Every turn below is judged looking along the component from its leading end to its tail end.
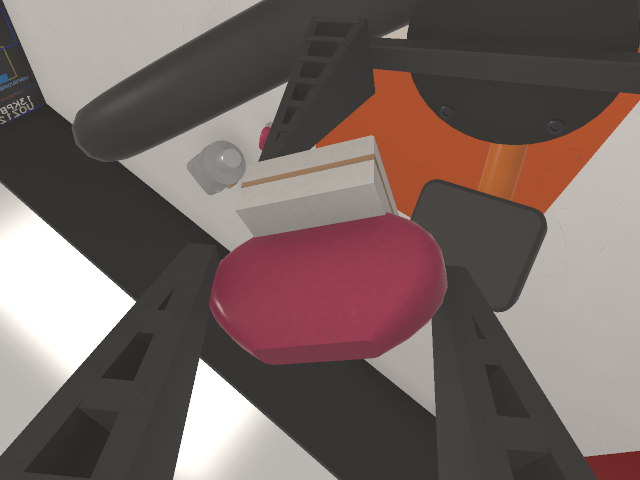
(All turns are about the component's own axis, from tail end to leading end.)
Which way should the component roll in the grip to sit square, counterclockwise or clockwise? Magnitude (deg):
Counterclockwise, 22°
